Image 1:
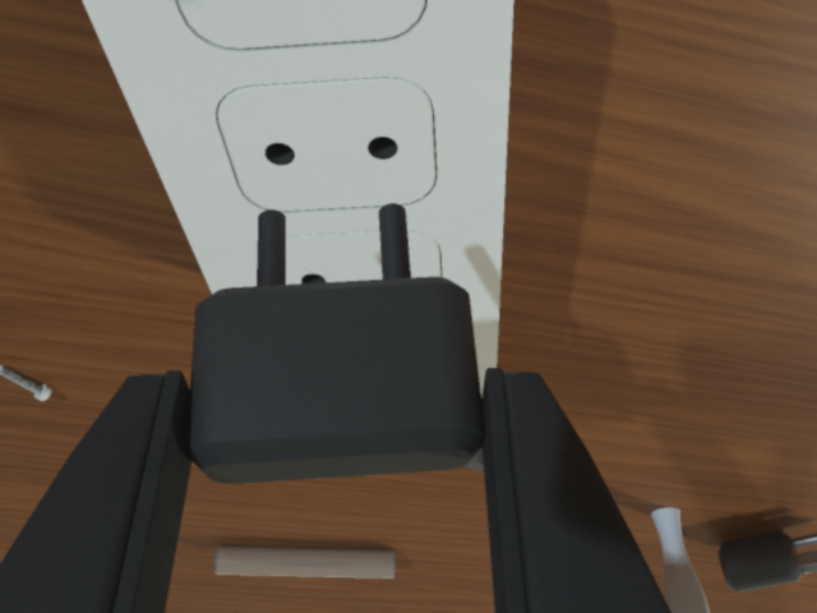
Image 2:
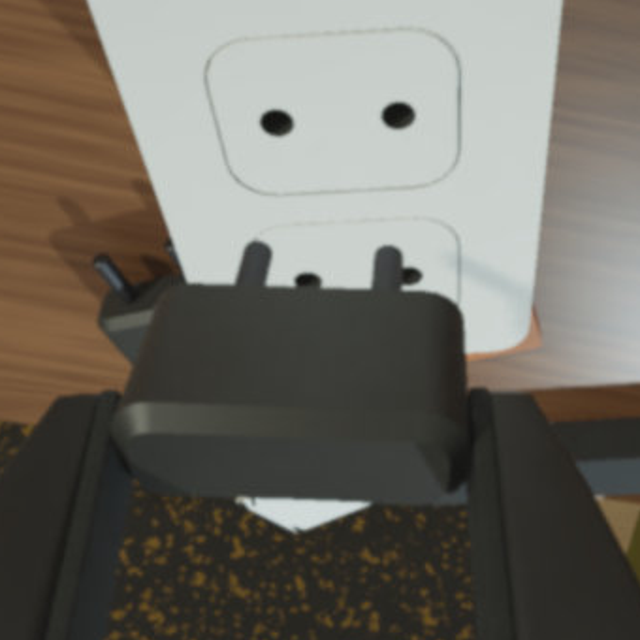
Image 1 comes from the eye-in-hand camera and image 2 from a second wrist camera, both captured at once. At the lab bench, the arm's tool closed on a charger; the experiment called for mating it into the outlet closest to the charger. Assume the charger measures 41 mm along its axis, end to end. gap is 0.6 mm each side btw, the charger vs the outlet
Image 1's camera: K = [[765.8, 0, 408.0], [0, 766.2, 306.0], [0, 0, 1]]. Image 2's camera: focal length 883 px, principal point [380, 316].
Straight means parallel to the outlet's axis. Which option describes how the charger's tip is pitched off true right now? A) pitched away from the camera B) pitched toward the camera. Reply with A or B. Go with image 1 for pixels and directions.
B

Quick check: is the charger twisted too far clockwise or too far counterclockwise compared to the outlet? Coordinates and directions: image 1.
clockwise

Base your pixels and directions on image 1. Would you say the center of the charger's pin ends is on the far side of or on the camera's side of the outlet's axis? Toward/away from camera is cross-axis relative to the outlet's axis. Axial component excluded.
camera's side

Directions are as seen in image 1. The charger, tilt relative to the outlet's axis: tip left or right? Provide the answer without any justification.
left

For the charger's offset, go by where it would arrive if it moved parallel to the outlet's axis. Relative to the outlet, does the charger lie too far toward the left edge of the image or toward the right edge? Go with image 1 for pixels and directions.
It lies too far toward the right edge.

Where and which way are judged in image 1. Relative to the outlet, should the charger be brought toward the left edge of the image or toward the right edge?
It should be brought toward the left edge.
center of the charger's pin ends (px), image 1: [332, 212]
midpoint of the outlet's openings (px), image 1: [331, 151]
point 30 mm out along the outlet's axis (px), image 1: [321, 278]
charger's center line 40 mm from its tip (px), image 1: [339, 460]
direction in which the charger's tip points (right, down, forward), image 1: [-0.07, -0.90, 0.44]
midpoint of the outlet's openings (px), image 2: [337, 119]
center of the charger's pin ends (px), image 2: [323, 252]
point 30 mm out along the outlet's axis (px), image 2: [332, 260]
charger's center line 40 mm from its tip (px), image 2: [289, 463]
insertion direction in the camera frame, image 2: [-0.01, -0.77, 0.63]
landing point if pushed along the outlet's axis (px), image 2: [327, 153]
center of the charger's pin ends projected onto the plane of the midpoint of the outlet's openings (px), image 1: [338, 121]

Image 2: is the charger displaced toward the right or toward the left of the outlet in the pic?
toward the left

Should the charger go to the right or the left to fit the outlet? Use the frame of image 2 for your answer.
It should go to the right.

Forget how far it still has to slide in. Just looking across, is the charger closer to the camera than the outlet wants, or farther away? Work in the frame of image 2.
farther away

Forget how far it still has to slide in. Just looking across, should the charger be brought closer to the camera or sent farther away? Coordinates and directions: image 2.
closer
